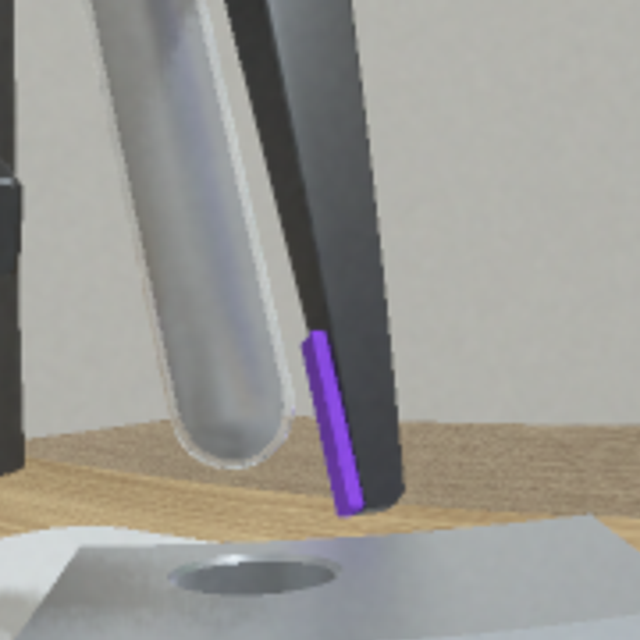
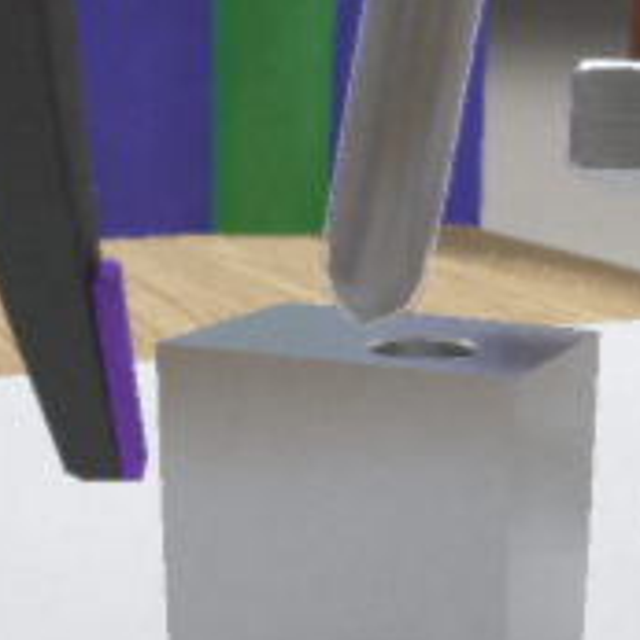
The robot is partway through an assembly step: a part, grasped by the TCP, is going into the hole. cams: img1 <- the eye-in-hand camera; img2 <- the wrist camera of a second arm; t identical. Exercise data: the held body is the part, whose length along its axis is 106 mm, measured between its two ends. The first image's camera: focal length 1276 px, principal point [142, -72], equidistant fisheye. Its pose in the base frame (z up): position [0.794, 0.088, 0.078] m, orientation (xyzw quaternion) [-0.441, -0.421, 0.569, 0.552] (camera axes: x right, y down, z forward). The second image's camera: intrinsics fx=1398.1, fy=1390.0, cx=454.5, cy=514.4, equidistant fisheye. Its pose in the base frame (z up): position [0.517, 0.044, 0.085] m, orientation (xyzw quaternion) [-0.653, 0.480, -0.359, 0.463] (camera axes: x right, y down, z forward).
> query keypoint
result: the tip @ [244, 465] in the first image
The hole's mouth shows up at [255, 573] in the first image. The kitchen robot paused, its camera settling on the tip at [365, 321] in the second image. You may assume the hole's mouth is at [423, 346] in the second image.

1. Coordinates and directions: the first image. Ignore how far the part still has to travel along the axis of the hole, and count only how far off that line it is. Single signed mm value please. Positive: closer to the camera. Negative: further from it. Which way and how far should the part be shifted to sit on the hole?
19.6
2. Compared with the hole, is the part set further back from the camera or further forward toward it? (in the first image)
Further back
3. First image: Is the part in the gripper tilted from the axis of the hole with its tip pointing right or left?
Right
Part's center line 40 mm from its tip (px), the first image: [161, 85]
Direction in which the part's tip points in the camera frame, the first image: [0.21, 0.94, -0.26]
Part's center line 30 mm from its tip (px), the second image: [411, 62]
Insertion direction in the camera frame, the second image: [-0.02, 0.95, 0.31]
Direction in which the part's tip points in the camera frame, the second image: [-0.18, 0.91, 0.36]
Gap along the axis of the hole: 6.5 mm
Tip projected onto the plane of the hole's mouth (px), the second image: [364, 377]
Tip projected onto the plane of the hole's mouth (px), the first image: [246, 527]
